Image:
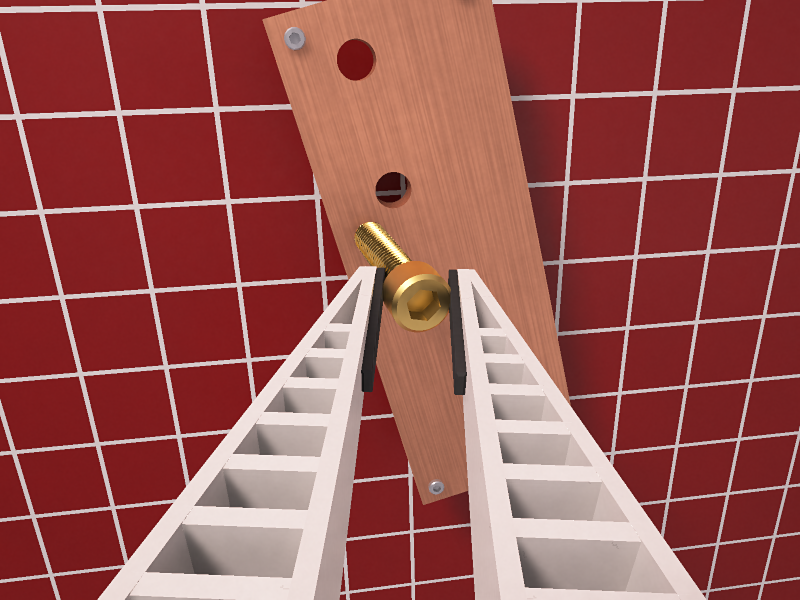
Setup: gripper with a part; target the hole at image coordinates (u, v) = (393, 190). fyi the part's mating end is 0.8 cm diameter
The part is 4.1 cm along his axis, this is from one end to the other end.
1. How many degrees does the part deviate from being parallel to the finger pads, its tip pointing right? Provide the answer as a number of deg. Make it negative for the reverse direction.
-19.5

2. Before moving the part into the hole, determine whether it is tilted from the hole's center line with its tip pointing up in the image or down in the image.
Up

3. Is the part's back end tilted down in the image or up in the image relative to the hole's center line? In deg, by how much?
Down, 4.5 degrees

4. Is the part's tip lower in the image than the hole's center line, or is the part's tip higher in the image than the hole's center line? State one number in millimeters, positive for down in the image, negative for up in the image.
11.1

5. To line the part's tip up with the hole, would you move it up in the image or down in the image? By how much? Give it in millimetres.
Up, 11.1 mm

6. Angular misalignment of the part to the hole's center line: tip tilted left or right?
Left

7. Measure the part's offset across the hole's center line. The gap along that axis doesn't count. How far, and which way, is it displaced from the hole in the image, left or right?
6.2 mm left

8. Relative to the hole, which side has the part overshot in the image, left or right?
Left
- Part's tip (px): [369, 236]
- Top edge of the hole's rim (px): [393, 171]
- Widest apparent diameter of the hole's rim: 37 px
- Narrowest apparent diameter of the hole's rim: 36 px
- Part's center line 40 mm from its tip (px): [422, 303]
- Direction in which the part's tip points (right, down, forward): [-0.30, -0.41, 0.86]
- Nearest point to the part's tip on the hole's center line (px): [393, 190]
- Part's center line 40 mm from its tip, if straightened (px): [388, 291]
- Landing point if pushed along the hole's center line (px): [368, 235]
